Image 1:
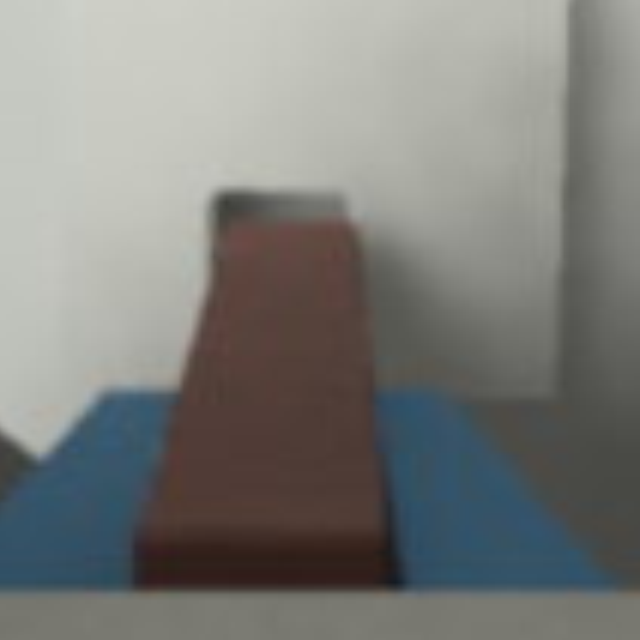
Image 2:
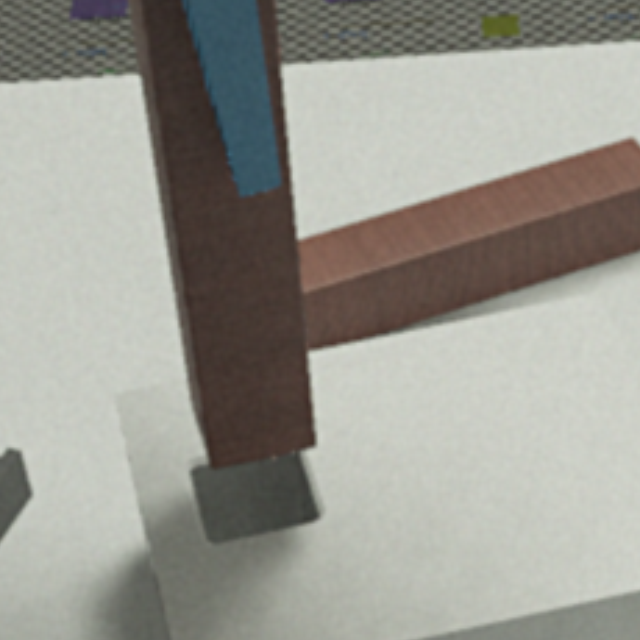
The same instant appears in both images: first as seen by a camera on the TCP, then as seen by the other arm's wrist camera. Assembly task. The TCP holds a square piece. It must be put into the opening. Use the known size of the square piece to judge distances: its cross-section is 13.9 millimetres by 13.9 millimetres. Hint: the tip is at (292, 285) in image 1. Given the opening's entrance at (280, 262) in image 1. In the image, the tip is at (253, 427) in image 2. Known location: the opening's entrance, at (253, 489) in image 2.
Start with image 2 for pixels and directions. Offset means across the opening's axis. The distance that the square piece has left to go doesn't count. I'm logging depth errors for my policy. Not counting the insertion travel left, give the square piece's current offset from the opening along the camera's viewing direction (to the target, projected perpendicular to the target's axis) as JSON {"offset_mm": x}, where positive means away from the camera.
{"offset_mm": -1.1}
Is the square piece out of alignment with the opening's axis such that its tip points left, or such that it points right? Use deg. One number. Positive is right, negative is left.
-1
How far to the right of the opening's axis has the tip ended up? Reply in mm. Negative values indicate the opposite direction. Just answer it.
1.2
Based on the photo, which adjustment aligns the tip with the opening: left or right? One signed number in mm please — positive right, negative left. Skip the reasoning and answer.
-1.2
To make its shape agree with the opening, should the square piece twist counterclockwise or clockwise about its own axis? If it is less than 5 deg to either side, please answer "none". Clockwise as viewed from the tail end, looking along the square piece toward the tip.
none
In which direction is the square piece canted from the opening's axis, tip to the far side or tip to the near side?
Near side
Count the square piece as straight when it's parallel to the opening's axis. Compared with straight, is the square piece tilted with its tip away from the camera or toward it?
It's tilted with its tip toward the camera.
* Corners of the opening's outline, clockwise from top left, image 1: (213, 194), (349, 197), (346, 330), (211, 328)
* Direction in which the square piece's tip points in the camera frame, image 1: [0.04, -0.05, 1.00]
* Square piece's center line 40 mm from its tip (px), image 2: (219, 157)
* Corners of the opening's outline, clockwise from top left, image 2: (186, 463), (297, 439), (321, 517), (207, 541)
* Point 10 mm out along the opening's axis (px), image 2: (245, 434)
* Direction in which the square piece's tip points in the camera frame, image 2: [0.07, 0.69, 0.72]
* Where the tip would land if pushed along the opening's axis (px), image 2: (263, 494)
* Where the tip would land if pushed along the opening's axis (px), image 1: (290, 253)
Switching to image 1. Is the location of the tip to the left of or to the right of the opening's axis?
Right
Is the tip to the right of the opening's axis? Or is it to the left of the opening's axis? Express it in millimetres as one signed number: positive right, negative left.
1.2
